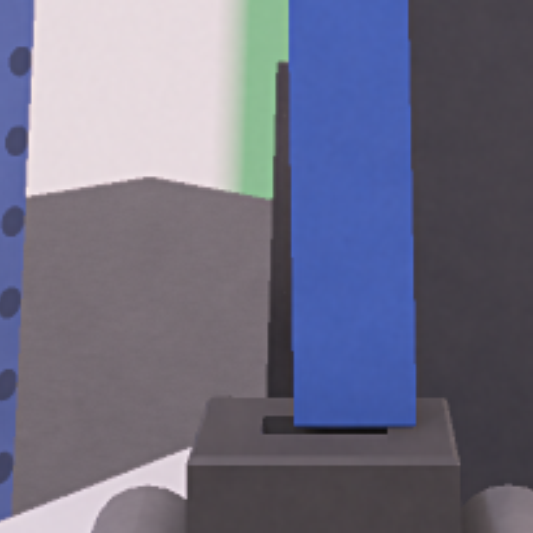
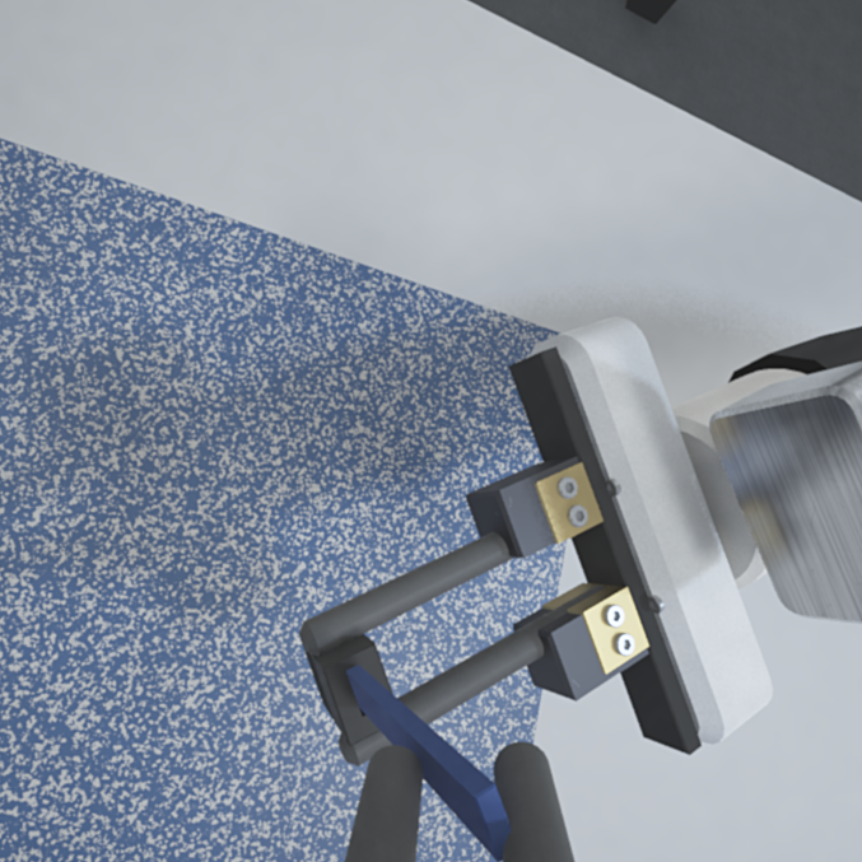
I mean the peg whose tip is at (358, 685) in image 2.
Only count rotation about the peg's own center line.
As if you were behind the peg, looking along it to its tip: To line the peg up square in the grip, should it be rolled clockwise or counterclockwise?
clockwise
